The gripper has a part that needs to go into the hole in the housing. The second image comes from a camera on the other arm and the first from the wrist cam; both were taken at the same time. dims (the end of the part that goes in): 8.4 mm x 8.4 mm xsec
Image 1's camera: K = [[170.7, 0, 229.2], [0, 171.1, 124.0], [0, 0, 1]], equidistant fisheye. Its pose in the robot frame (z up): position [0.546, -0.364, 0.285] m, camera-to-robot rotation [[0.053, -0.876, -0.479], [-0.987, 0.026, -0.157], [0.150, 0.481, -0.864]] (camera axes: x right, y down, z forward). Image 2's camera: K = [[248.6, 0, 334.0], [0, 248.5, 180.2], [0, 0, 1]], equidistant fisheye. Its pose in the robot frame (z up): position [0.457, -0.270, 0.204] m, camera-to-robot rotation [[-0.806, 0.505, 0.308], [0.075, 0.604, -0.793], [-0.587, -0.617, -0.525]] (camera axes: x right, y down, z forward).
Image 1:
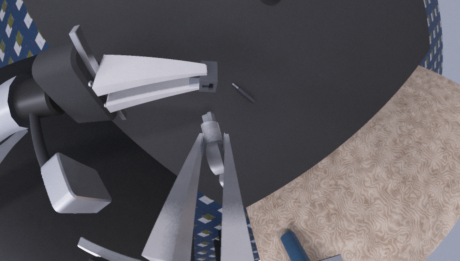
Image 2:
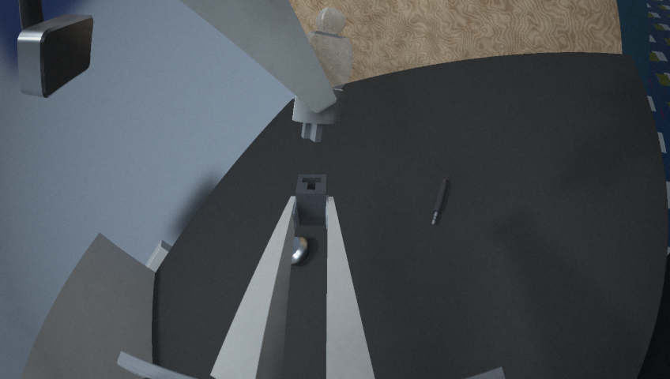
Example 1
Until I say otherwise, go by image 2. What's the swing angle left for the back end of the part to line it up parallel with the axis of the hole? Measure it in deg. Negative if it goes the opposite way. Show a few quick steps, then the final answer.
Tip at (313,139)
50 mm back along its center line: (330,26)
If it were straight, that would be at (310,23)
The difference has a component of 21.0 px right
At about 2.59 px/mm, that's 21.0 / 2.59 = 8.1 mm
Its back end leans asin(8.1 / 50) = 9° that way, so its tip points left
So: +9
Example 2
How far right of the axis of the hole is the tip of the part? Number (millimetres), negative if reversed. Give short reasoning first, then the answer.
Tip at (313,139), hole at (311,183)
Gap along the axis ≈ 25.5 mm
Pushed straight in, it lands at (315,183)
Its miss has a component of 3.9 px right
Scale that way ≈ 1.98 px/mm
Offset = 3.9 / 1.98 = 2.0 mm
So: +2.0
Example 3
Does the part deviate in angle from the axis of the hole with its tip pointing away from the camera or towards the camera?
Towards
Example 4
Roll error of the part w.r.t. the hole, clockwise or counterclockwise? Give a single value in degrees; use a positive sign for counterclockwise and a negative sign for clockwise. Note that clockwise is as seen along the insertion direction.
+28
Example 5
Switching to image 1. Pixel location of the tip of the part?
(207,114)
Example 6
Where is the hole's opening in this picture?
(207,86)
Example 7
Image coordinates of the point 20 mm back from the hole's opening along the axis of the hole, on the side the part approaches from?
(207,107)
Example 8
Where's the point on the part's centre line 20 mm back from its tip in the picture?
(213,138)
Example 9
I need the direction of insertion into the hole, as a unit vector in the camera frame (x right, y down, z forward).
[-0.05, -0.91, 0.41]
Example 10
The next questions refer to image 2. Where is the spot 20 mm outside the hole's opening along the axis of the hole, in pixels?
(309,149)
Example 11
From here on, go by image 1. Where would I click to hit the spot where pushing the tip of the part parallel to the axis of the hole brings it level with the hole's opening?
(207,88)
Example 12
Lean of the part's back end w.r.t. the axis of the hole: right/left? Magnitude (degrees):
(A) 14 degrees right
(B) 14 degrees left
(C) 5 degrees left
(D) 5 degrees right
A
